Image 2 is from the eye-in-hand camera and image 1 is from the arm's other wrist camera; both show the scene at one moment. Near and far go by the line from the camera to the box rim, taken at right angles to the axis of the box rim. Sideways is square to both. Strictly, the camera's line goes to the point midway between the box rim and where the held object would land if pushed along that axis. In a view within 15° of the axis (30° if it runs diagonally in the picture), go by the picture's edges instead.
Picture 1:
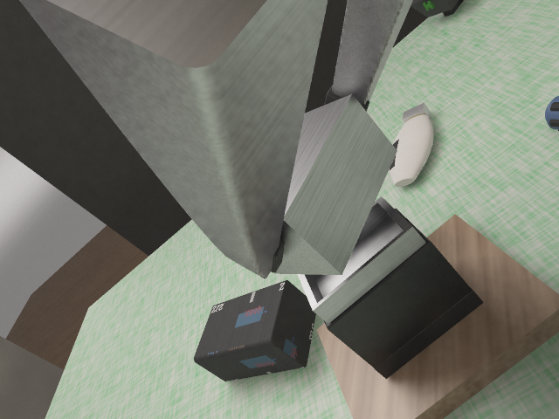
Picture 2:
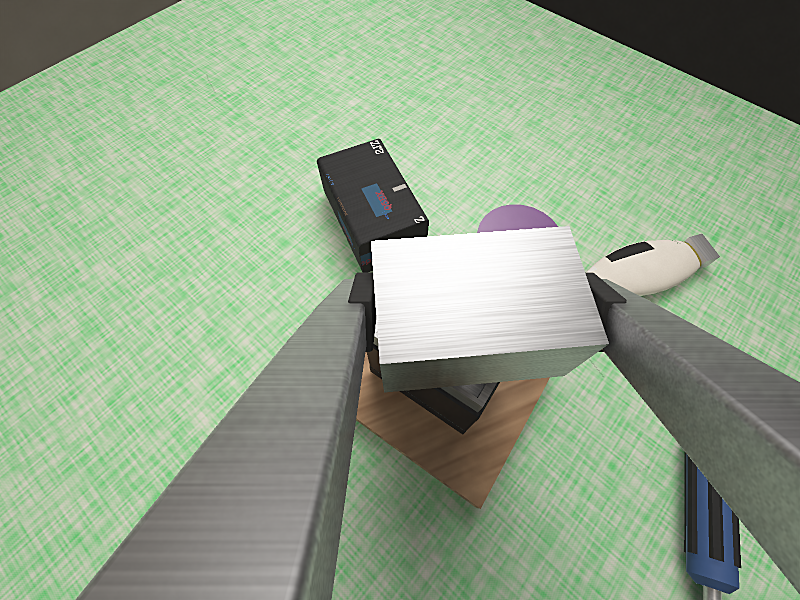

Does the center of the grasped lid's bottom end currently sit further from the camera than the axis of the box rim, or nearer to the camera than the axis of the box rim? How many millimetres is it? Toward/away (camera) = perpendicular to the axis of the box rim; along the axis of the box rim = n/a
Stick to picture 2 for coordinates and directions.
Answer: 2.5 mm nearer
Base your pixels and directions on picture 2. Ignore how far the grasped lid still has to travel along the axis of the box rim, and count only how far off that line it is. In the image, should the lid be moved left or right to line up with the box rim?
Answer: Left
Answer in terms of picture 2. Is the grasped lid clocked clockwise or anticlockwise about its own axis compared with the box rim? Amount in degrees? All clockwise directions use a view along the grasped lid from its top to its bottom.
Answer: 39.6° anticlockwise
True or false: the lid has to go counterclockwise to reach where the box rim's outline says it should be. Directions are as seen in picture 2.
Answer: False.
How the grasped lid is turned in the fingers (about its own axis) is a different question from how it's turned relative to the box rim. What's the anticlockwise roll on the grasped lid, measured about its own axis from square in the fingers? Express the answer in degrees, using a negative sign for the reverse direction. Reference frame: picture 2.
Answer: 5.2
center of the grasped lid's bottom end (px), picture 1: [336, 213]
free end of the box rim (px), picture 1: [348, 250]
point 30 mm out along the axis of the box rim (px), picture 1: [301, 203]
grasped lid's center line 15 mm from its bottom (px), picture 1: [311, 187]
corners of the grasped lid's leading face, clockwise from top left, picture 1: [331, 167], [397, 151], [342, 275], [275, 274]
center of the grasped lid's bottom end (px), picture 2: [465, 331]
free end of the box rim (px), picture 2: [443, 336]
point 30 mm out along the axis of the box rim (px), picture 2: [453, 301]
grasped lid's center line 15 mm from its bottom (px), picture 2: [473, 312]
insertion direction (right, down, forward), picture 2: [0.00, 0.44, 0.90]
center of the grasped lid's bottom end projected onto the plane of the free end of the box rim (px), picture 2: [458, 348]
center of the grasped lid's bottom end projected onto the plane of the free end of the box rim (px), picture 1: [362, 240]
